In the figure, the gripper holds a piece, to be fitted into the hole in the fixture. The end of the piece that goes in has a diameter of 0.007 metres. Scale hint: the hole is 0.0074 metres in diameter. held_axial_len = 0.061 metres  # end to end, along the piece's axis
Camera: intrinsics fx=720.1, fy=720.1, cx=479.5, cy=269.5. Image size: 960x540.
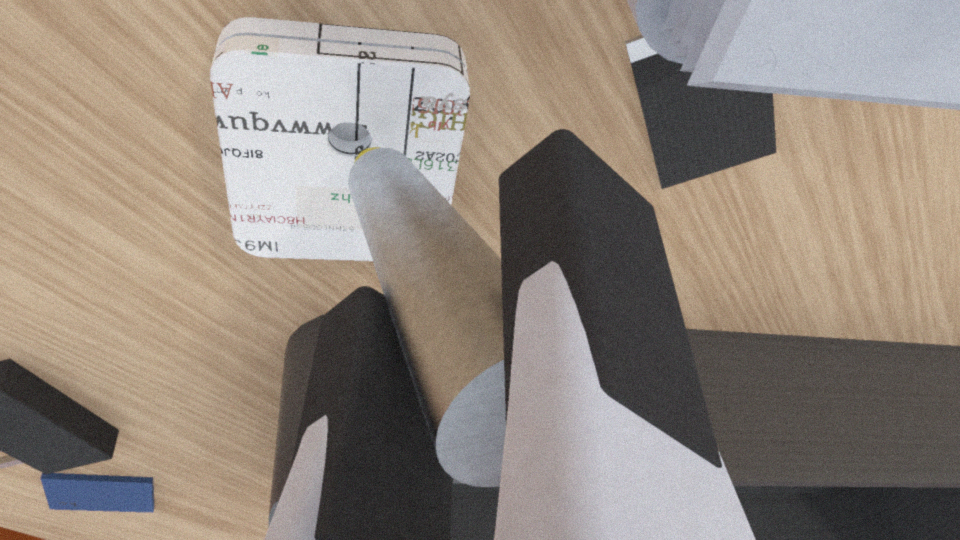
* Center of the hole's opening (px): (349, 140)
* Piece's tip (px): (373, 165)
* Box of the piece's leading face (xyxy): [352, 146, 393, 184]
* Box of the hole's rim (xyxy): [327, 123, 371, 157]
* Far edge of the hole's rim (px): (349, 157)
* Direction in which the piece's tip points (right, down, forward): [-0.36, -0.53, 0.76]
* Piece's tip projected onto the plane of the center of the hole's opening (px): (373, 142)
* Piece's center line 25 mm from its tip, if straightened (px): (372, 281)
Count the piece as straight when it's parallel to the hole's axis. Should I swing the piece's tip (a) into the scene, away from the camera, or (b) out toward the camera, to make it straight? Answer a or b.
b
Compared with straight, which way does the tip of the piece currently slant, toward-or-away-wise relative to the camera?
Away from the camera
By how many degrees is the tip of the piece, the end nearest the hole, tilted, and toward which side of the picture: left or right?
14° to the left
